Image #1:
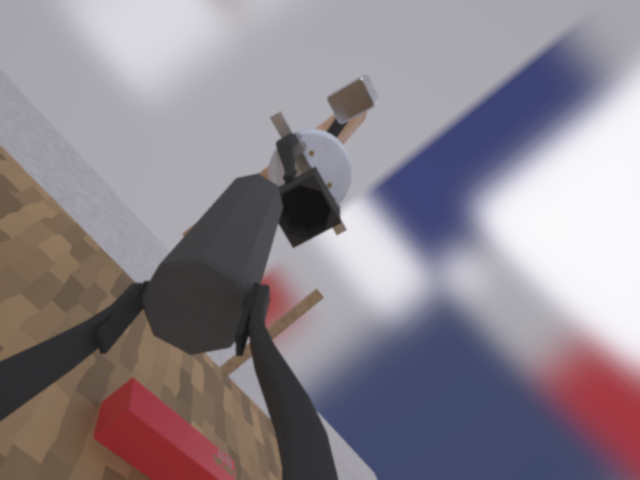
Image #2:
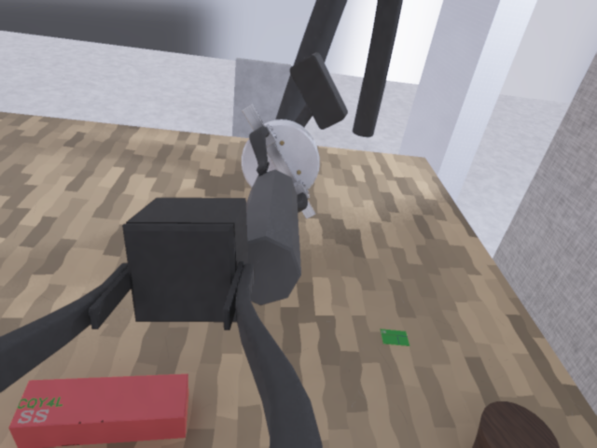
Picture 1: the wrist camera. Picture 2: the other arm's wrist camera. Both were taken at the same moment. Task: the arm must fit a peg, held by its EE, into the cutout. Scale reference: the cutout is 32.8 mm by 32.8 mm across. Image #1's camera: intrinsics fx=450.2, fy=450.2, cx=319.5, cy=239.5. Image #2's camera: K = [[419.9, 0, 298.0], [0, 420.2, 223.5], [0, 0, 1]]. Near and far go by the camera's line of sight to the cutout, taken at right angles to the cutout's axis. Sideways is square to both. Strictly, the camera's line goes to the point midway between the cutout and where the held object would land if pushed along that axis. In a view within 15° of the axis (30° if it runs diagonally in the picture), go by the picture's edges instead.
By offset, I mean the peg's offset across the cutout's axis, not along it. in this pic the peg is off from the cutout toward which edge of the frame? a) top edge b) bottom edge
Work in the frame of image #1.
a
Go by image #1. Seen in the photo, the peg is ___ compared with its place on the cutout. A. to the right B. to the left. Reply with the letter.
B
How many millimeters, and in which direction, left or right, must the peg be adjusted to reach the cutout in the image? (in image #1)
29 mm, right
